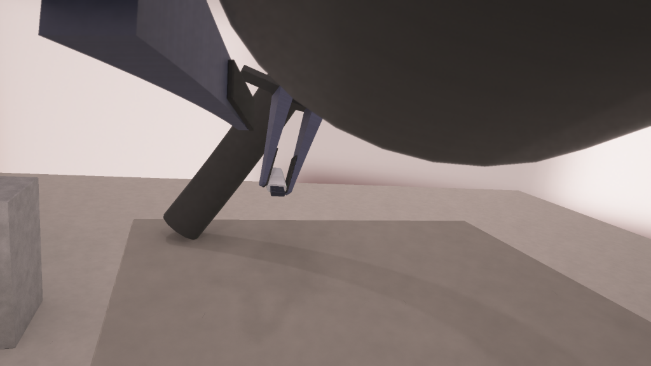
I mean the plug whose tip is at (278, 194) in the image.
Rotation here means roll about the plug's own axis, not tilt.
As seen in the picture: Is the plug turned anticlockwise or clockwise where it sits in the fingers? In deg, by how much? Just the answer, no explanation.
anticlockwise, 17.4°
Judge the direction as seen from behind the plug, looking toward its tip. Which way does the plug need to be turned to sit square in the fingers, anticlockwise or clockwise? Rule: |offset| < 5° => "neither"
anticlockwise
